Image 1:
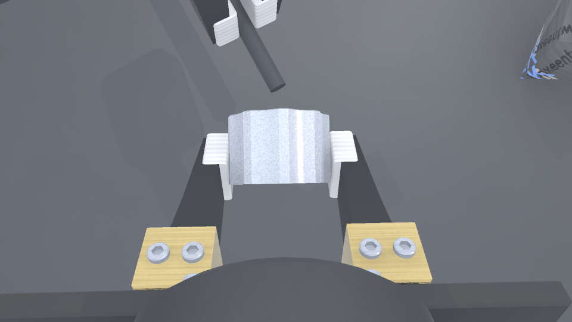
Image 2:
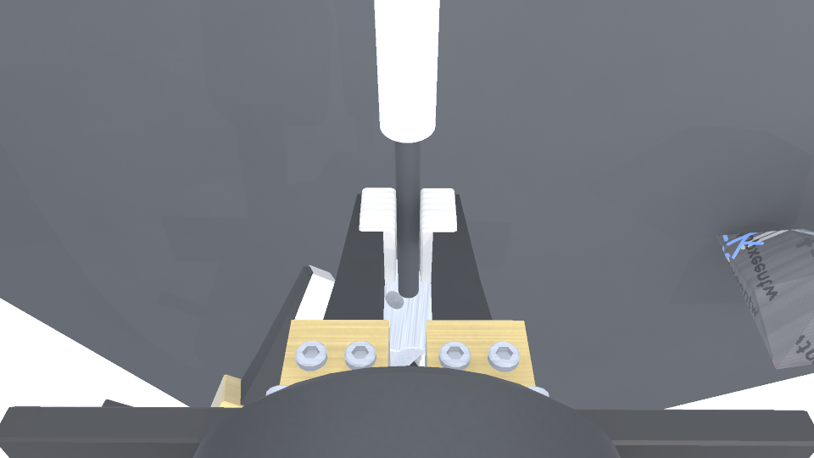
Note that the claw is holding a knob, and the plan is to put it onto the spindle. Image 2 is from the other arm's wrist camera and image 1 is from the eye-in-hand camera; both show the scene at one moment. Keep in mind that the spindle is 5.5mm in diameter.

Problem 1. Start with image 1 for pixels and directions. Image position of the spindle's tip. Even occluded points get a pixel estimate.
(278, 88)
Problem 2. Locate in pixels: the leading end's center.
(278, 117)
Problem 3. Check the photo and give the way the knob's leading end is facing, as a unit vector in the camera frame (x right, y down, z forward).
[-0.02, -1.00, 0.06]
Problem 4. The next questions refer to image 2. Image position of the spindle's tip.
(408, 290)
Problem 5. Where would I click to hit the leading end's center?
(394, 299)
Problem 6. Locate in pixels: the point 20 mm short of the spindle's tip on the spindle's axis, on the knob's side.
(408, 332)
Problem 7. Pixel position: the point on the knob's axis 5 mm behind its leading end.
(387, 308)
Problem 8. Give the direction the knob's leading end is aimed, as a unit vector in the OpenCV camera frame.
[0.45, -0.58, -0.68]
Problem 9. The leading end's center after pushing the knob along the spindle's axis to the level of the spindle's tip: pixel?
(394, 282)
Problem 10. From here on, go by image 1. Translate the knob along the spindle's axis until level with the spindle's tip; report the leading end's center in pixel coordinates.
(267, 95)
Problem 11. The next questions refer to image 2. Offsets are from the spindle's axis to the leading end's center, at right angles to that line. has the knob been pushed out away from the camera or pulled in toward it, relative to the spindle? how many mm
pushed out away from the camera, 2.7 mm
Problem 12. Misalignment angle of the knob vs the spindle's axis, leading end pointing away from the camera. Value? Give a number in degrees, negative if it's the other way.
-4
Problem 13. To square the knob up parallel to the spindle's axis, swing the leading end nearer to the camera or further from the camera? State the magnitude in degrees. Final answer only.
further, 4°
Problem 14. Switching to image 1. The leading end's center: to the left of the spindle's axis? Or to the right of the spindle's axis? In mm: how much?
left, 4.3 mm
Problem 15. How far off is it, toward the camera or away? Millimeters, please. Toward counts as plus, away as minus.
-1.8 mm
